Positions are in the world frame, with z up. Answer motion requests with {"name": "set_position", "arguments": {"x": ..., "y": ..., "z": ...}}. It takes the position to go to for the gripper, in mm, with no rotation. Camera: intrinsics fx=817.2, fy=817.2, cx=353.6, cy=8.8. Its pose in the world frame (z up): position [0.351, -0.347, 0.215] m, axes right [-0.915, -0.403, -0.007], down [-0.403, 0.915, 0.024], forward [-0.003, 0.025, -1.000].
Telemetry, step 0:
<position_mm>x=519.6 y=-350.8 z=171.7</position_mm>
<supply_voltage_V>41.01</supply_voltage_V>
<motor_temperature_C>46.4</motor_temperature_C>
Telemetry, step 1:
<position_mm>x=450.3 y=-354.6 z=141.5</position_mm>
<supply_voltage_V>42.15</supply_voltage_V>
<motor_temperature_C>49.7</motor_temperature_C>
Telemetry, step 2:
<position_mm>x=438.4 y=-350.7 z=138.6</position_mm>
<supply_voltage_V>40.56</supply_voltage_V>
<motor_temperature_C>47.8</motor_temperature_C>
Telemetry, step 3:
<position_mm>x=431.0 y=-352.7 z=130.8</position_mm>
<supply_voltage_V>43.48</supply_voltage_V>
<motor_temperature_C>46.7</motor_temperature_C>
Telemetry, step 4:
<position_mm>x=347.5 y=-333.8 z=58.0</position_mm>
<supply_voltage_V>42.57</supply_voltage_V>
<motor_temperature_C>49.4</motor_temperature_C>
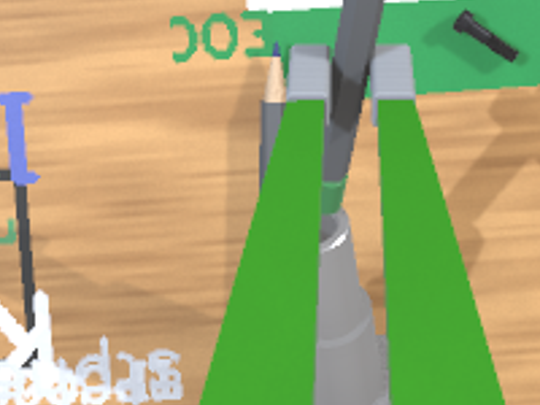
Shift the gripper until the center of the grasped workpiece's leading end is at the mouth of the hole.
{"name": "set_position", "arguments": {"x": 347.6, "y": -328.9, "z": 57.1}}
